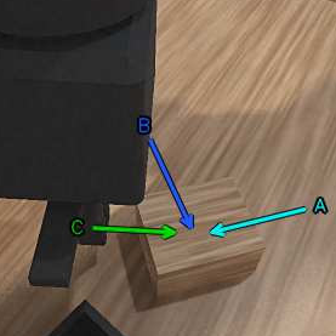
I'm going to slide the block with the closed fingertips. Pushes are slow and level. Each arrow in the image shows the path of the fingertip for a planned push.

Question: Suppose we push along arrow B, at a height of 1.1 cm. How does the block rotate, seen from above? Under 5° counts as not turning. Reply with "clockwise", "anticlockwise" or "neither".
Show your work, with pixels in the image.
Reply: The push goes from (150, 140) to (190, 226).
In the image, it goes mostly down.
The center of mass is at (195, 234).
The push's line passes through the center of mass.
Pushing down, through the center of mass, slides it with almost no turn.
Answer: neither
